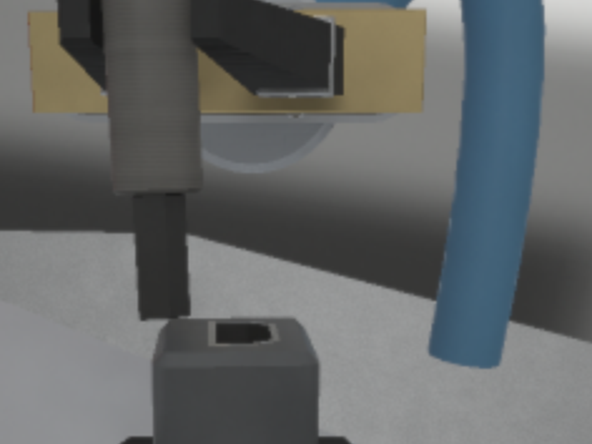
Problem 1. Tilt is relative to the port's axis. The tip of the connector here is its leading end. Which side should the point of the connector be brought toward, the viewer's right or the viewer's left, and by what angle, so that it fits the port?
The viewer's left, 2°
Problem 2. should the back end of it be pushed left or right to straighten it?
right
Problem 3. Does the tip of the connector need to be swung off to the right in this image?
No.
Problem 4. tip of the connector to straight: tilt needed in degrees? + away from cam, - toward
+4°
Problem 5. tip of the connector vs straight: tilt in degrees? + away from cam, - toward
-4°
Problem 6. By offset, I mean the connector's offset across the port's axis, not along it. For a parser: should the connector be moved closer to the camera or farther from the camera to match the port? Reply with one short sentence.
It should be moved closer to the camera.
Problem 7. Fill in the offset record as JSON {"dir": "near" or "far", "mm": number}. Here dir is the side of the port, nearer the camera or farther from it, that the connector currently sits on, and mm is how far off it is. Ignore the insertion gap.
{"dir": "far", "mm": 4}
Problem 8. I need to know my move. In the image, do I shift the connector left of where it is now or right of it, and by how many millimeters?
Right of it, 12 mm
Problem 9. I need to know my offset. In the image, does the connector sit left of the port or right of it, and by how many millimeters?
Left of it, 12 mm
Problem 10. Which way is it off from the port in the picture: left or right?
Left
